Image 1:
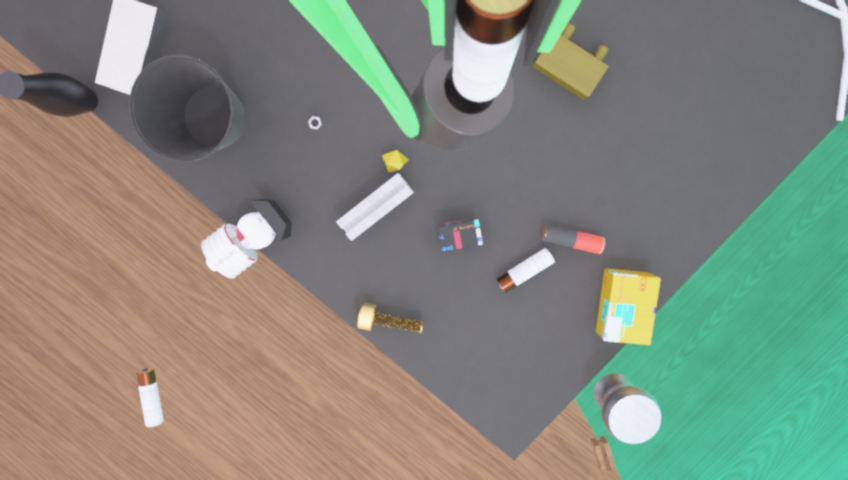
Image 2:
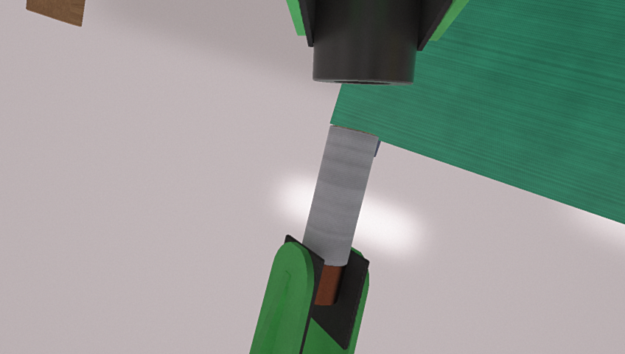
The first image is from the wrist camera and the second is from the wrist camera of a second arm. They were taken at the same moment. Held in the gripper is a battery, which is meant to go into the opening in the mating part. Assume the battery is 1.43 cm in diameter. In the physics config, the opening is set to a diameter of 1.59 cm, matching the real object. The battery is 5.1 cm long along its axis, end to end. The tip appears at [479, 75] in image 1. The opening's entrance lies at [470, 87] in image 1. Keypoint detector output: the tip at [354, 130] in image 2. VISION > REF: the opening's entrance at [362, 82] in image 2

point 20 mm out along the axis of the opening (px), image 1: [491, 64]
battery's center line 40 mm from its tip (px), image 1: [493, 3]
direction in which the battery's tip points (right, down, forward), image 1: [0.03, 0.01, 1.00]
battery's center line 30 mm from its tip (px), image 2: [329, 230]
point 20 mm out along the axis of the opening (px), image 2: [357, 154]
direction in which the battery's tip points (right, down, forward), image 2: [0.23, -0.97, -0.09]
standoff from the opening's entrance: 13.3 mm
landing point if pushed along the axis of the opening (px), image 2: [357, 82]
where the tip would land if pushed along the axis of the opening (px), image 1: [467, 89]
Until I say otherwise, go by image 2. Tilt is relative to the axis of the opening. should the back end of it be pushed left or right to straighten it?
right
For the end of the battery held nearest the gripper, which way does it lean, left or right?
left
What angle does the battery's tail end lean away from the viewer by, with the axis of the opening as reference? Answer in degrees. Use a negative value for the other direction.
-8
